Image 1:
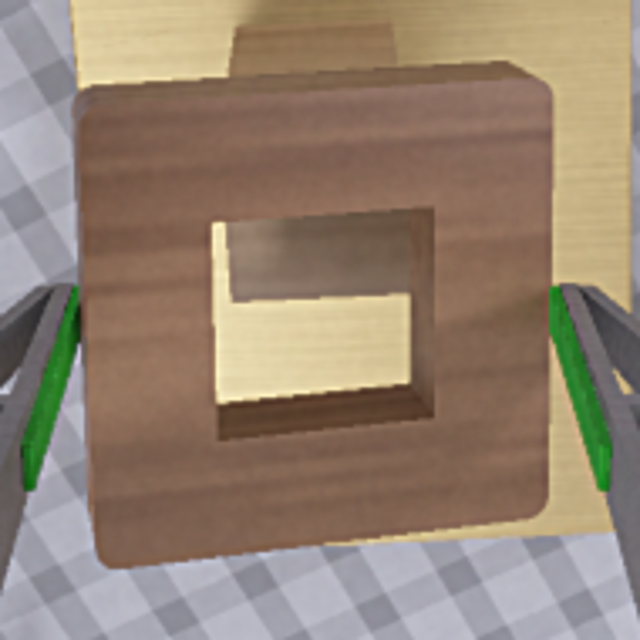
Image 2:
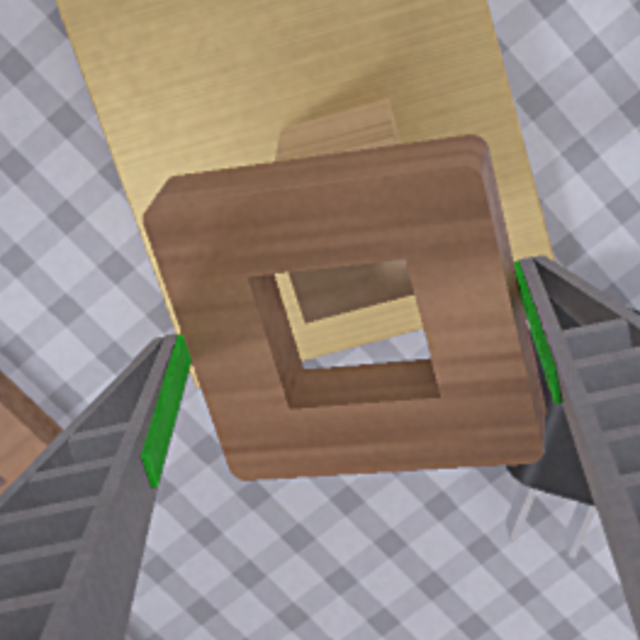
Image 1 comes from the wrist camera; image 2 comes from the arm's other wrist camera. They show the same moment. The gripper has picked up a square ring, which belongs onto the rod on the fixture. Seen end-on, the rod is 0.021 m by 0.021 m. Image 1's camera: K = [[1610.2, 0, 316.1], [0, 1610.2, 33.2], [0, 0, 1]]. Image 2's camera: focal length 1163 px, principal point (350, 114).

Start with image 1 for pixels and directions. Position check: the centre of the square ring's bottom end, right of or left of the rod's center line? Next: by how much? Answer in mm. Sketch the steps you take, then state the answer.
Leading end at (306, 292), rod at (317, 213)
Gap along the axis ≈ 19.7 mm
Pushed straight on, it lands at (307, 214)
Its miss has a component of 10.1 px left
Scale that way ≈ 8.93 px/mm
Offset = 10.1 / 8.93 = 1.1 mm
Answer: 1.1 mm left
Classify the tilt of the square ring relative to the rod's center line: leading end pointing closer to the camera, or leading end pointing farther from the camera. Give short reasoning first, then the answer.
Leading end at (306, 292)
10 mm back along its center line: (329, 327)
If it were straight, that would be at (305, 339)
The difference has a component of 10.8 px closer to the camera
At about 9.58 px/mm, that's 10.8 / 9.58 = 1.1 mm
Its back end leans asin(1.1 / 10) = 6° that way, so its leading end points farther from the camera
Answer: farther
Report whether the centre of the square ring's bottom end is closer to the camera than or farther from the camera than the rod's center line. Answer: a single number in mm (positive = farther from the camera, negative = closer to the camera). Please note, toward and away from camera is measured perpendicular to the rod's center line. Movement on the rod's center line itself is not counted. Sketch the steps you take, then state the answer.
Image 1: leading end at (306, 292), rod at (317, 213)
Image 2: leading end at (357, 299), rod at (350, 247)
Let g be the gap along the axis, d the offset away from image 1's camera, and s the offset to the right in image 1
s ≈ -1.1 mm
In image 1 it looks 7.8 mm out along the axis: 0.39 g + 0.92 d + 0.01 s = 7.8
In image 2 it looks 7.1 mm out along the axis: 0.38 g - 0.9 d + 0.21 s = 7.1
Solving: g = 19.7 mm, d = 0.2 mm
Answer: 0.2
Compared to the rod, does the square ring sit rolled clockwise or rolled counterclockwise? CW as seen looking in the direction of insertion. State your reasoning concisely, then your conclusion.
Across its leading end, its midline runs from (79, 312) to (520, 273)
Matched to the rod, that would run from (80, 324) to (520, 262)
So it's rolled about 3° clockwise
Answer: clockwise
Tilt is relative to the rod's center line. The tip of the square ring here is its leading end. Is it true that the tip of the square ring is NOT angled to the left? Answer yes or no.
no
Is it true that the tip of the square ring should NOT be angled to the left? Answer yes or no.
yes
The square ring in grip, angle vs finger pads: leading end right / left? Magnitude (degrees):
13° left
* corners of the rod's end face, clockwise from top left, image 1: (217, 130), (407, 121), (414, 294), (230, 303)
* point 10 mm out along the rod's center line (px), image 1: (317, 251)
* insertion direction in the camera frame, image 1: [0.00, -0.29, 0.96]
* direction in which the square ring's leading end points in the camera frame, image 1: [-0.22, -0.17, 0.96]
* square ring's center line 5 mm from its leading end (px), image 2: (350, 320)
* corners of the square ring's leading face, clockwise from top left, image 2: (160, 176), (485, 130), (548, 419), (250, 440)
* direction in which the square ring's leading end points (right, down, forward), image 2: [0.19, -0.42, 0.89]
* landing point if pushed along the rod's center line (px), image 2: (357, 245)
